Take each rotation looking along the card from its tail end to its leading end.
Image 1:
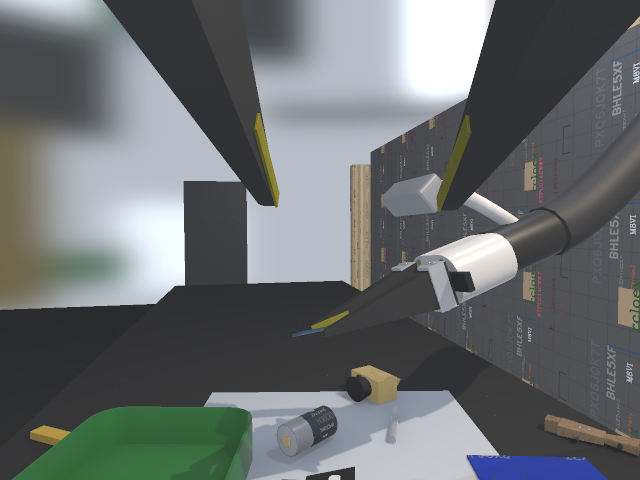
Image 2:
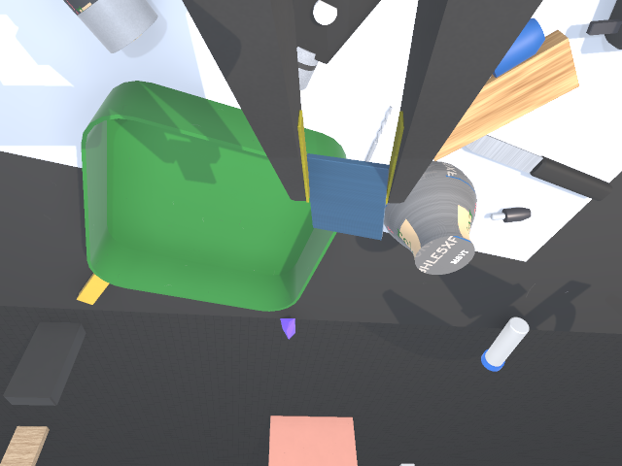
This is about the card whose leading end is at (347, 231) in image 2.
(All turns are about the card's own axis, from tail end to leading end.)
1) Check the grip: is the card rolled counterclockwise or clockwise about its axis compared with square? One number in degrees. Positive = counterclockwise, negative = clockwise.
-13
